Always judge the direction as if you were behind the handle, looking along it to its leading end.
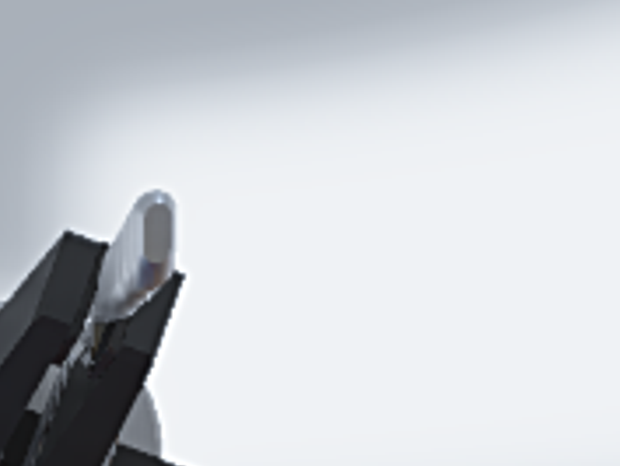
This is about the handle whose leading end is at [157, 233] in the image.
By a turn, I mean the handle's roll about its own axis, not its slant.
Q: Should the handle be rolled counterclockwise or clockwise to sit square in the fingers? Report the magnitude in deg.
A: 21° counterclockwise
